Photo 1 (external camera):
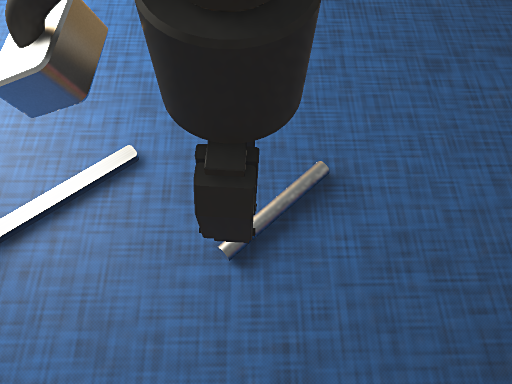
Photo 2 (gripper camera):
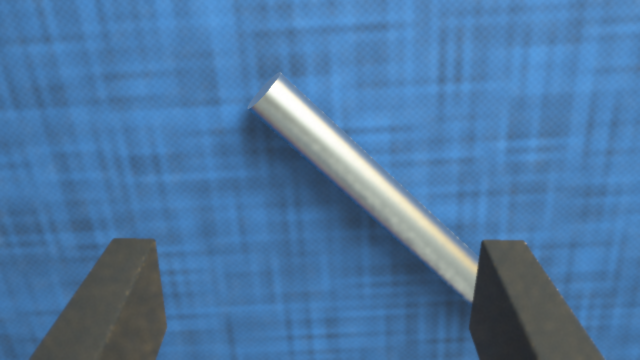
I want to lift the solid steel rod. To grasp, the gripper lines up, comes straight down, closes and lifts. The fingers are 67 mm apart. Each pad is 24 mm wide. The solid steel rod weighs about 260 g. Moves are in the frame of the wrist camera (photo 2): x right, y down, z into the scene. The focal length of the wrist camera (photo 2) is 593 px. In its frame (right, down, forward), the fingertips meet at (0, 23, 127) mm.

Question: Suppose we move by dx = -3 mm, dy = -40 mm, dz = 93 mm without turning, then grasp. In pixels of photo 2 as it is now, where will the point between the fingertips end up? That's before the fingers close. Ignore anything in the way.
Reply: (310, 132)

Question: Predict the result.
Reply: It's held firmly, and lifts cleanly.

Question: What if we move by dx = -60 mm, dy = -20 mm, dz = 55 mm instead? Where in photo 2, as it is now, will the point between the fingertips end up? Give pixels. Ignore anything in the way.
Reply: (122, 187)

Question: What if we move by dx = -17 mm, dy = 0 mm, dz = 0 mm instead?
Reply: (239, 286)

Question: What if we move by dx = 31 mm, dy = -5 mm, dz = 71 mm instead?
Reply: (411, 231)

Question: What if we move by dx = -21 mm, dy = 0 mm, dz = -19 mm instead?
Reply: (200, 303)
